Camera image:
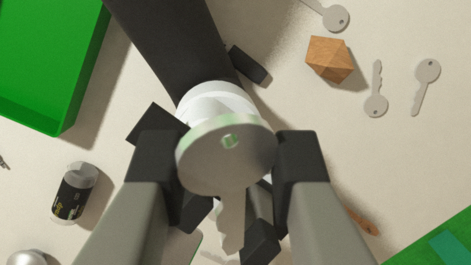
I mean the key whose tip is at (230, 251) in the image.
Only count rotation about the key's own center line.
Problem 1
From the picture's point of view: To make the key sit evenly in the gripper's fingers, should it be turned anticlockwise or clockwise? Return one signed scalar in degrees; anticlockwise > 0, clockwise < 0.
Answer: -17

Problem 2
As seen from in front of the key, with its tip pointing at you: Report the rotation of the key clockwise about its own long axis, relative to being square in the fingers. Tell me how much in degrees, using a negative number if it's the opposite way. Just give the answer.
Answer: 17
